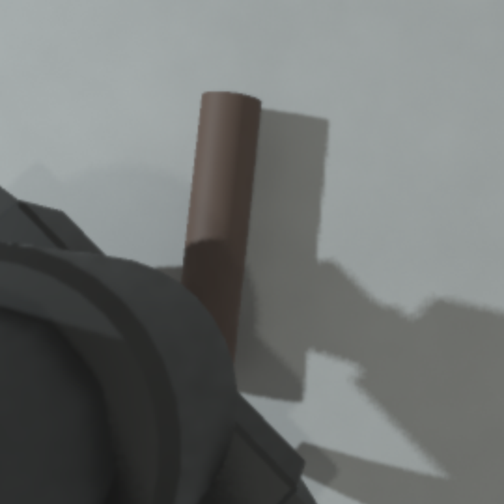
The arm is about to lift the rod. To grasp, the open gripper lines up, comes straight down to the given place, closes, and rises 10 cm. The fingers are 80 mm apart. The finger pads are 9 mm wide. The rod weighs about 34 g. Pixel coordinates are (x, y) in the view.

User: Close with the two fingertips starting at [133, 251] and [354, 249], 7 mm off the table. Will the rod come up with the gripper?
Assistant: Yes
